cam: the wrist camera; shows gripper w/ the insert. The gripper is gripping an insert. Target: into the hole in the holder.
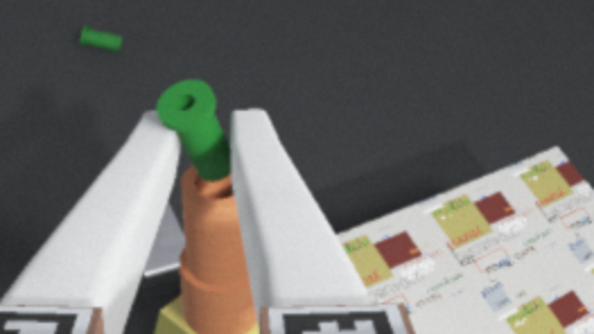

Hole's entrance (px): (218, 182)
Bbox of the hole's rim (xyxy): [194, 166, 242, 198]
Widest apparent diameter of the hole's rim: 48 px
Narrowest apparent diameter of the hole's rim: 32 px
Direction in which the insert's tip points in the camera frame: [0.29, 0.62, 0.73]
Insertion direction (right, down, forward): [0.02, 0.79, 0.62]
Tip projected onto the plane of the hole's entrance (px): (217, 204)
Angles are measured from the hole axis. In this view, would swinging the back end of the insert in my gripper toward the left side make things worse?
Yes
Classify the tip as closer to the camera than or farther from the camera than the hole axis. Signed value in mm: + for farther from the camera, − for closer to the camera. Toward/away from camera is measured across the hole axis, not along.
-7.8
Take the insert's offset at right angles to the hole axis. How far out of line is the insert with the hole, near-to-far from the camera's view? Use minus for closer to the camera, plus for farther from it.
-7.8 mm
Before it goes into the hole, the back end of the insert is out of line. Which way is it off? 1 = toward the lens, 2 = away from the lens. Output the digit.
1
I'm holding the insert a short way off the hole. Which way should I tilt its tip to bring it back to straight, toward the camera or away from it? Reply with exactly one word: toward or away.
toward
